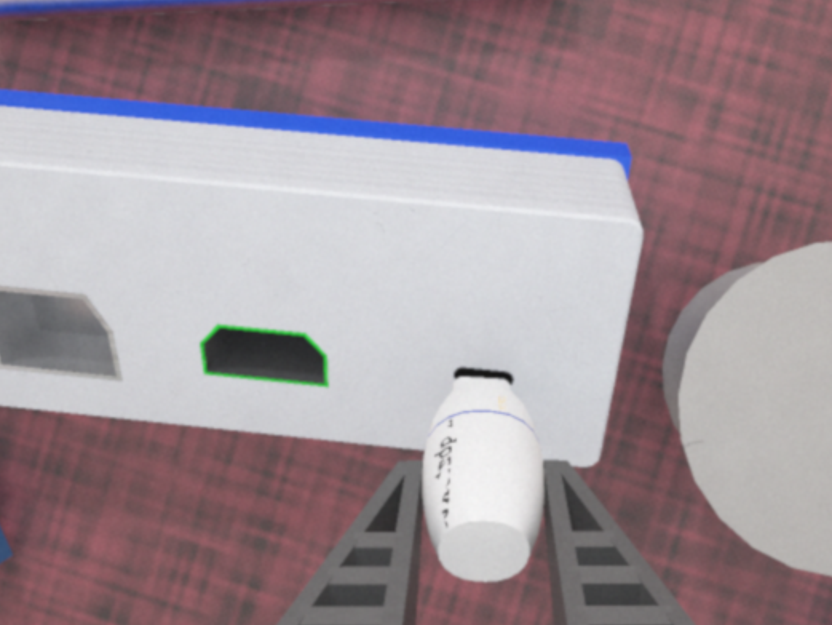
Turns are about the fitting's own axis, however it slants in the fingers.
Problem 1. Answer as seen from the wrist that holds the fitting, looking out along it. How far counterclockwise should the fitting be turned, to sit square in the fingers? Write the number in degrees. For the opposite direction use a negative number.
+5

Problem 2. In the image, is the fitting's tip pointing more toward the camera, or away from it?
Away

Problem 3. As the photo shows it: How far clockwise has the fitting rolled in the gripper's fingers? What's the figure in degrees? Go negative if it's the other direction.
+5
